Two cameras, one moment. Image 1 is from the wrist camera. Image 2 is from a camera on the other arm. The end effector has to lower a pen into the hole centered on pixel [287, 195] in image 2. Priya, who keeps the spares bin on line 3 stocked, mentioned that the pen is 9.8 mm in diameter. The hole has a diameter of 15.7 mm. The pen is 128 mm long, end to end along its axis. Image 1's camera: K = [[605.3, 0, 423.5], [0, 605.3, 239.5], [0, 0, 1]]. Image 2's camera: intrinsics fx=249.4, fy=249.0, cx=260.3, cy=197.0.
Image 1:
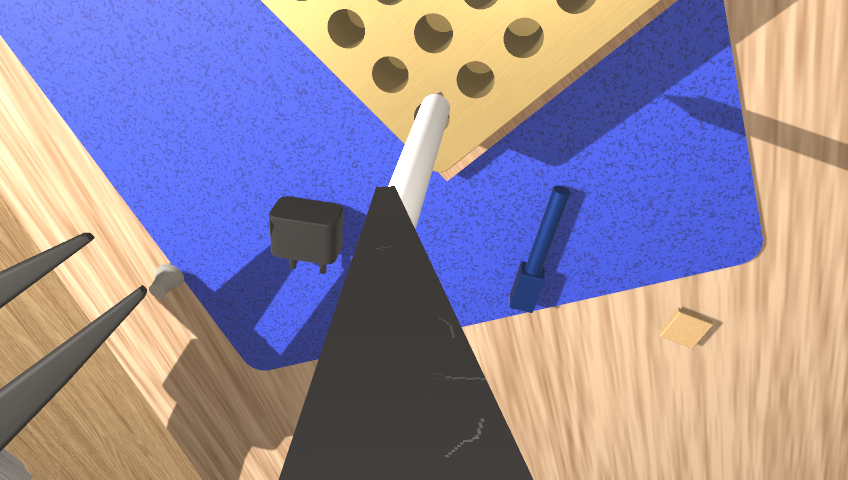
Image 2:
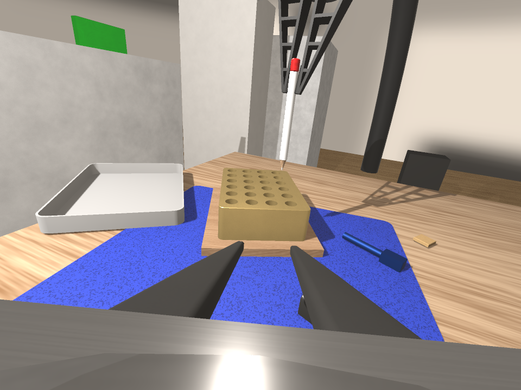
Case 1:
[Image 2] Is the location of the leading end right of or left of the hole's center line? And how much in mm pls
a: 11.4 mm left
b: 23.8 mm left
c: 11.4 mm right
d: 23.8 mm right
a
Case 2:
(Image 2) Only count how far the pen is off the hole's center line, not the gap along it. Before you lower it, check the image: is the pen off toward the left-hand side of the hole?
Yes
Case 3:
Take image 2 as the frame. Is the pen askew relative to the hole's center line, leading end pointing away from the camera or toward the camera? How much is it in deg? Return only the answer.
0 degrees
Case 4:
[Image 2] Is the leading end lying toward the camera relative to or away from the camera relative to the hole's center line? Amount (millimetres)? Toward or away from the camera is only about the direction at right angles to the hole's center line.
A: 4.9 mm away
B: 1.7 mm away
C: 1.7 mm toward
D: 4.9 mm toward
D
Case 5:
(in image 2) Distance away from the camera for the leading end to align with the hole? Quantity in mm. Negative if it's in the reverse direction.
4.9
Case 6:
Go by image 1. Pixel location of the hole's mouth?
[475, 80]
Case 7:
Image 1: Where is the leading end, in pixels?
[440, 92]
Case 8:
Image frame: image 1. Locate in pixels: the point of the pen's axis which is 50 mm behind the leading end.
[419, 152]
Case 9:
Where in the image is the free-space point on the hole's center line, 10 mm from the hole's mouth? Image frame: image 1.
[473, 88]
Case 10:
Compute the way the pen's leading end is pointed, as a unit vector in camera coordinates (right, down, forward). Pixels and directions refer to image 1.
[0.14, -0.55, 0.82]
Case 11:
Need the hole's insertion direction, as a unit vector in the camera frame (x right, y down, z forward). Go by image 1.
[0.14, -0.55, 0.82]
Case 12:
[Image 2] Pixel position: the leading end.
[281, 170]
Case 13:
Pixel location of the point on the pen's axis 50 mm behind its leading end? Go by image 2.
[286, 131]
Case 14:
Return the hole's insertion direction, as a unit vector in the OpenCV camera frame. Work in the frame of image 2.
[-0.09, 0.91, 0.40]
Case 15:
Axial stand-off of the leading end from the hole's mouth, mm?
37.0 mm
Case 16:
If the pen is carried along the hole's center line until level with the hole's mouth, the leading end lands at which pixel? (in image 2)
[278, 196]
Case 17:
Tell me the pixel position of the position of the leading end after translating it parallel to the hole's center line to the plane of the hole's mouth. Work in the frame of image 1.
[451, 61]
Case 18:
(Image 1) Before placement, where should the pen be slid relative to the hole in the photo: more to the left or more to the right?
It should be slid more to the right.
